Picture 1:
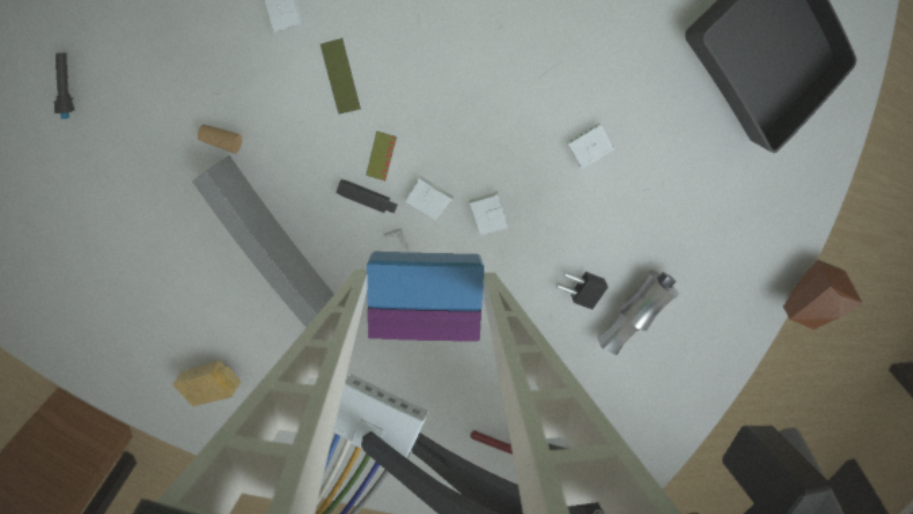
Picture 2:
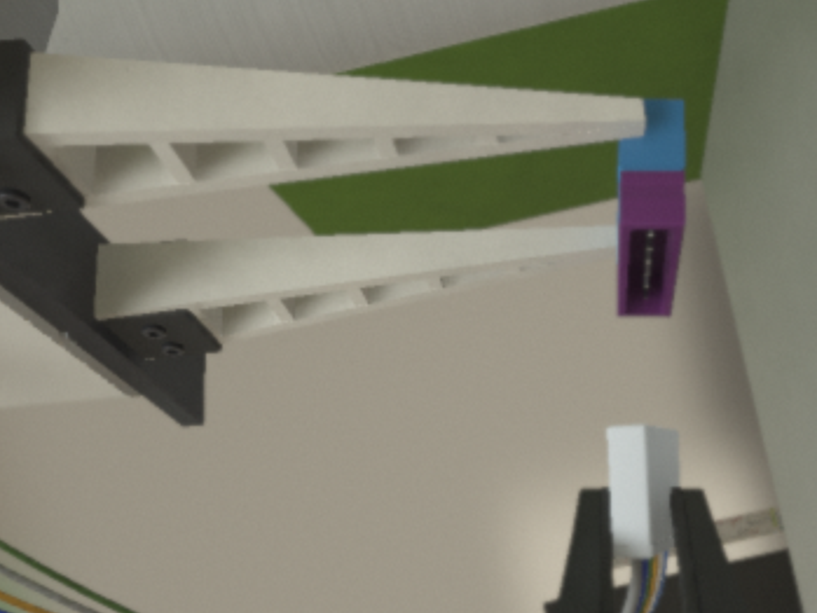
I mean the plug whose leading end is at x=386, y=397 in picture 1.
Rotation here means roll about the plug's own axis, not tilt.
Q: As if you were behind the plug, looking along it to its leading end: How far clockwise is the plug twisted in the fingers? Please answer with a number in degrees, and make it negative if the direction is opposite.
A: -15.7
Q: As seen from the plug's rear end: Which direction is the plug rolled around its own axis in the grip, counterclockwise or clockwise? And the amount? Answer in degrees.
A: Counterclockwise, 15.7°
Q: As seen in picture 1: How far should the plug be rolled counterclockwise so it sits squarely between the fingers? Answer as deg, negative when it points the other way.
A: 15.7
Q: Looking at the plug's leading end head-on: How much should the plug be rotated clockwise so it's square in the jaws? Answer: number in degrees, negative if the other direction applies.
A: -15.7
